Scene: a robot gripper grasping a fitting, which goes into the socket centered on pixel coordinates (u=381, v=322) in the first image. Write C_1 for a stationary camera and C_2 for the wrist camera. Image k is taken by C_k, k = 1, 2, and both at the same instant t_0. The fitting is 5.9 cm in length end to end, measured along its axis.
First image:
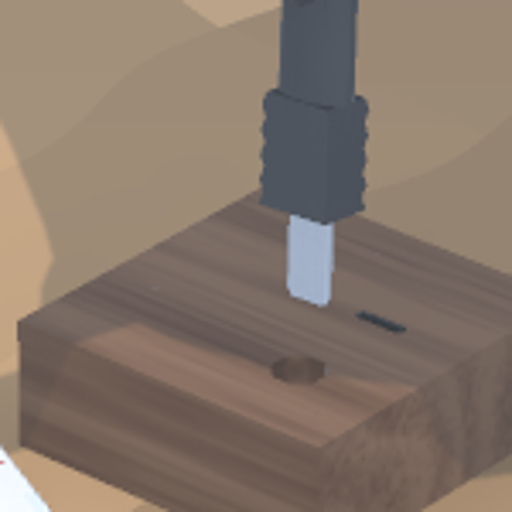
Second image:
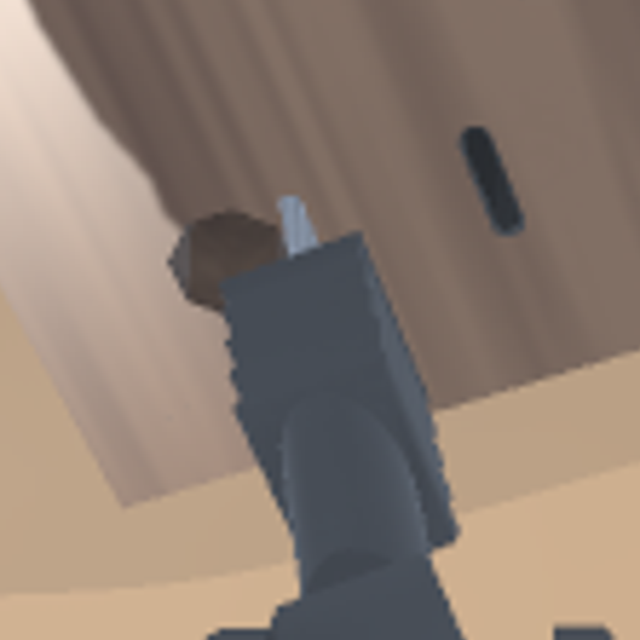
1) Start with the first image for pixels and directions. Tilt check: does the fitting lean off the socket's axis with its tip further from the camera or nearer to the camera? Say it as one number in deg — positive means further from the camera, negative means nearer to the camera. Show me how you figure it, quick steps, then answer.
If it were straight, the fitting would be seen about 61° from end-on
It's seen about 68° from end-on
Its back end leans 68 - 61 = 7° further from the camera, so its tip points nearer to the camera
Answer: -7

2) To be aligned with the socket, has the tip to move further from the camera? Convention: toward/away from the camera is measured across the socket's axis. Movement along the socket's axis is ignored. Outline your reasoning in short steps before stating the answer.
The first image: tip at (308, 299), socket at (381, 322)
The second image: tip at (307, 237), socket at (492, 182)
Let g be the gap along the axis, d the offset away from the first image's camera, and s the offset to the right in the first image
s ≈ -8.1 mm
In the first image it looks 2.4 mm out along the axis: 0.87 g + 0.49 d = 2.4
In the second image it looks 2.0 mm out along the axis: 0.51 g - 0.7 d + 0.5 s = 2.0
Solving: g = 5.4 mm, d = -4.7 mm
Answer: Yes

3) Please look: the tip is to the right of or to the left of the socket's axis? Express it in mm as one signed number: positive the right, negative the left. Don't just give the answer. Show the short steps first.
Tip at (308, 299), socket at (381, 322)
Gap along the axis ≈ 5.4 mm
Pushed straight in, it lands at (308, 342)
Its miss has a component of 72.5 px to the left
Scale that way ≈ 8.96 px/mm
Offset = 72.5 / 8.96 = 8.1 mm
Answer: -8.1

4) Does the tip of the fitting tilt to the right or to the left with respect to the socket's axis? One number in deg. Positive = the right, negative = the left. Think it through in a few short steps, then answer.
Tip at (308, 299)
30 mm back along its center line: (318, 44)
If it were straight, that would be at (310, 57)
The difference has a component of 6.7 px to the right
At about 9.19 px/mm, that's 6.7 / 9.19 = 0.7 mm
Its back end leans asin(0.7 / 30) = 1° that way, so its tip points to the left
Answer: -1
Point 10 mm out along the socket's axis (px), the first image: (382, 243)
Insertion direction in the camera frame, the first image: [-0.04, 0.89, 0.46]
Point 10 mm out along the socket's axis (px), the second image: (500, 288)
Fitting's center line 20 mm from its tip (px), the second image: (343, 439)
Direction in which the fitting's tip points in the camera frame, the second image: [-0.17, -0.58, 0.80]
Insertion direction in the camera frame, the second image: [-0.08, -0.66, 0.75]
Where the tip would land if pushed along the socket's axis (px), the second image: (308, 181)

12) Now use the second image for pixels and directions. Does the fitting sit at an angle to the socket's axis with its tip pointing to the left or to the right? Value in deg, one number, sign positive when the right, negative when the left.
-5

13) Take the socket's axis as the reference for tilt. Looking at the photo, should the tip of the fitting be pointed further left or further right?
It should be pointed further right.
